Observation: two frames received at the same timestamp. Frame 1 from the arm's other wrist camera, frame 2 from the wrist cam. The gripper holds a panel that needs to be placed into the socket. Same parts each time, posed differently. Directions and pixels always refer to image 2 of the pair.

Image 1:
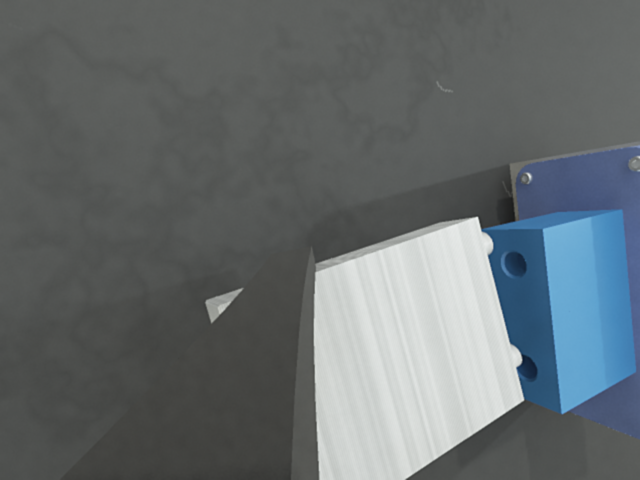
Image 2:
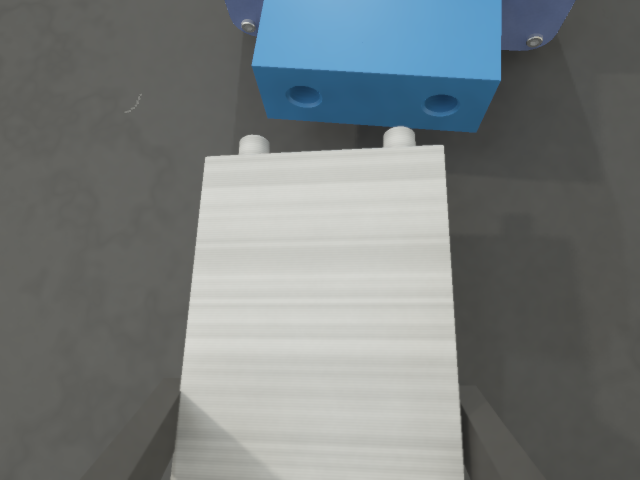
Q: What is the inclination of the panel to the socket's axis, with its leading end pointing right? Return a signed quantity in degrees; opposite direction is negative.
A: -5

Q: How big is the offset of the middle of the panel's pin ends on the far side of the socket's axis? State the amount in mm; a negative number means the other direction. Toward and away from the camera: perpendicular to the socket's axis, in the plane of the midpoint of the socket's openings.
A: -3.8

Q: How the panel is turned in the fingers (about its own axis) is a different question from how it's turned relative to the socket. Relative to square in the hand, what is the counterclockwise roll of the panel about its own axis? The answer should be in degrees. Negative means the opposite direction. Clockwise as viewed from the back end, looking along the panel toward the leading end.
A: 8

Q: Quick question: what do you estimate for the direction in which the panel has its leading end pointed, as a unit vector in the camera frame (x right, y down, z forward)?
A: [0.02, -0.95, 0.31]

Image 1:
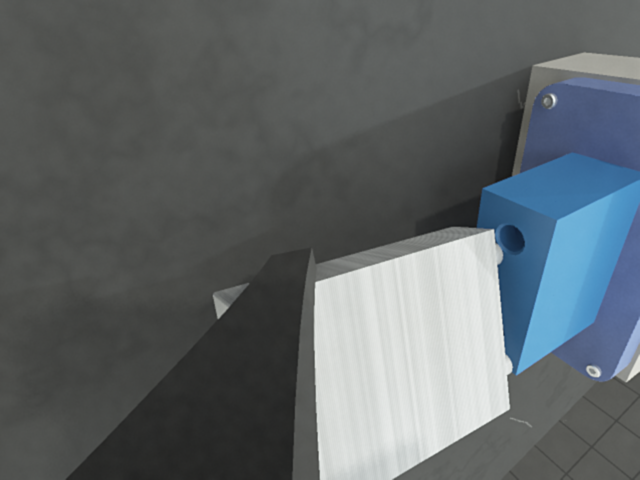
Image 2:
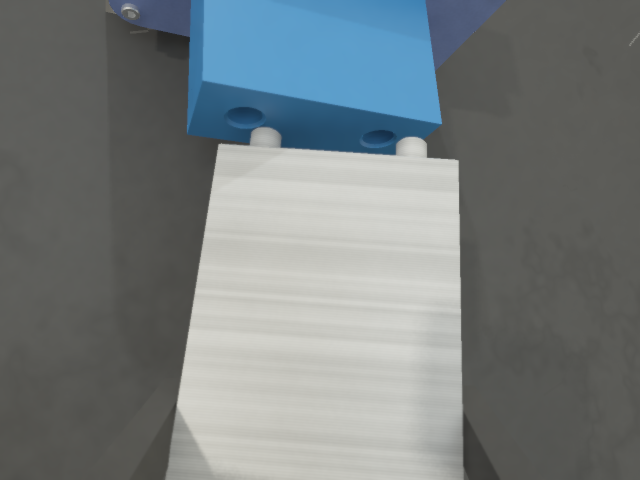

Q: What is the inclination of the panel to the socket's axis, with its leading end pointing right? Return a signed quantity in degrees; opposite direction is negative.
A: 7

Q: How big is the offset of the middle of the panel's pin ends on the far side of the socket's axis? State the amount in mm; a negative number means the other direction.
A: -0.8

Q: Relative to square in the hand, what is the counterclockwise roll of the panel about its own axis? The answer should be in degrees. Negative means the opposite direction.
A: 0

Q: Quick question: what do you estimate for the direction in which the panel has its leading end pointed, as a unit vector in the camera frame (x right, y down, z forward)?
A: [0.08, -0.95, 0.31]

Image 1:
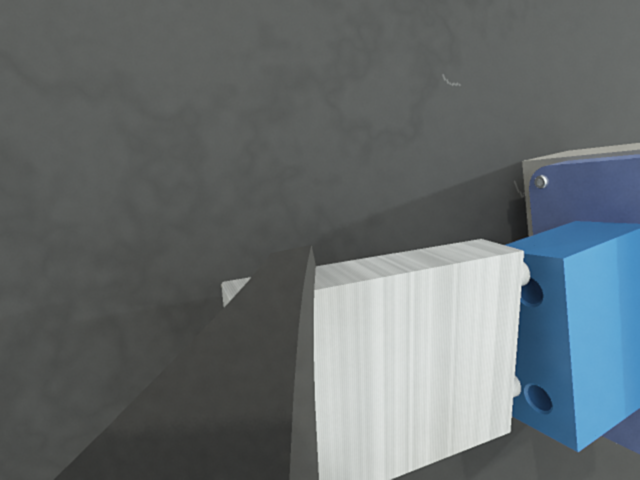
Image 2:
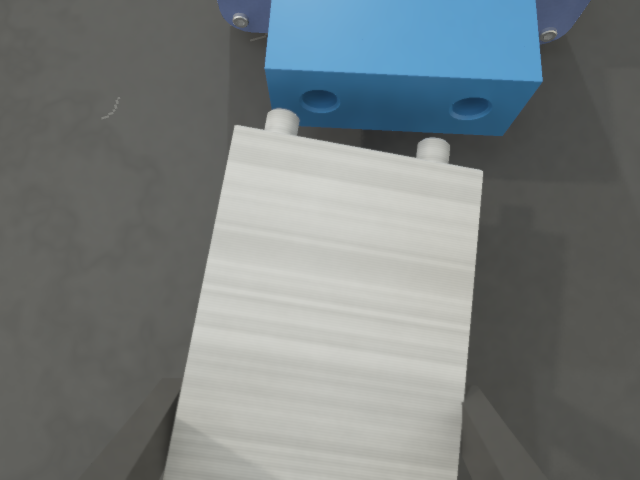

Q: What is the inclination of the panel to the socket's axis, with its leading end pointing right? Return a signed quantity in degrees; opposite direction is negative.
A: 6

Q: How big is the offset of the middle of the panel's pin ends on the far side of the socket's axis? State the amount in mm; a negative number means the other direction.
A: -1.1

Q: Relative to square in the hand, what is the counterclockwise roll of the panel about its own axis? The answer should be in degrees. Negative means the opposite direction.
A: -6

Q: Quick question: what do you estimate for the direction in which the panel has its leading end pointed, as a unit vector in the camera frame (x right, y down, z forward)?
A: [0.15, -0.97, 0.21]

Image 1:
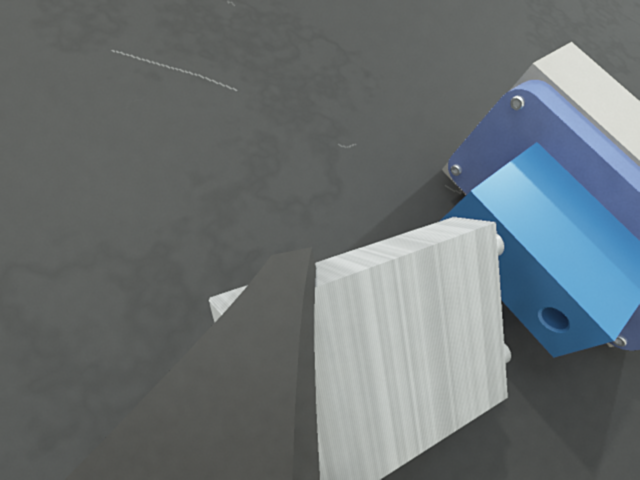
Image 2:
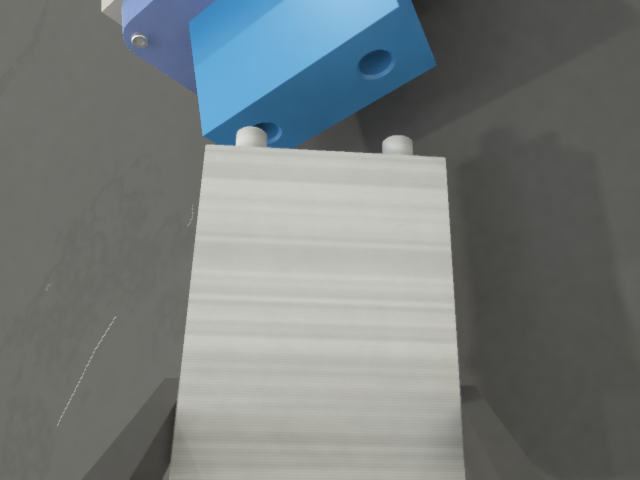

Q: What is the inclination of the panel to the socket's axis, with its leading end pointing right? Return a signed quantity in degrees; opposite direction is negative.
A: 14

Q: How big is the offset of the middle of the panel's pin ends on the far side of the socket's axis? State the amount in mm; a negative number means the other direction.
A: -2.4

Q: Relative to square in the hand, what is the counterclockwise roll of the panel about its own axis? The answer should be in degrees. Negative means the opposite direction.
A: -4

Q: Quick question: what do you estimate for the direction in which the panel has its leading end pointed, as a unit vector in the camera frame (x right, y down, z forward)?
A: [0.02, -0.95, 0.31]

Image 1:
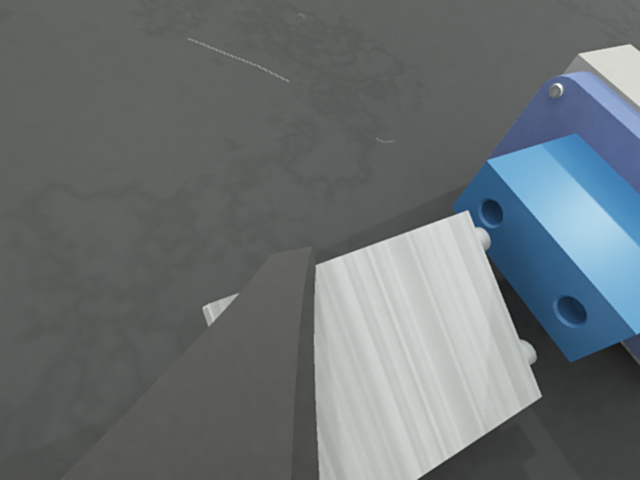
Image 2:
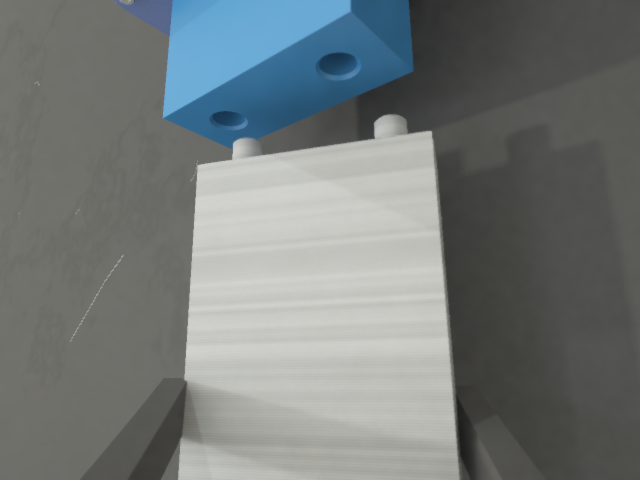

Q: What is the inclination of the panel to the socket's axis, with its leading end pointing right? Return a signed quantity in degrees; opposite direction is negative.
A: 0

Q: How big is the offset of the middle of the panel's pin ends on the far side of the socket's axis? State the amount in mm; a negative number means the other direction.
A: 2.7

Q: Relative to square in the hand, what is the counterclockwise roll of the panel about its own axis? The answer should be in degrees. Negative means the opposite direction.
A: 17

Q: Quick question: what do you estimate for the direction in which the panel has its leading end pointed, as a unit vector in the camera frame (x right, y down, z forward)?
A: [-0.01, -0.96, 0.27]
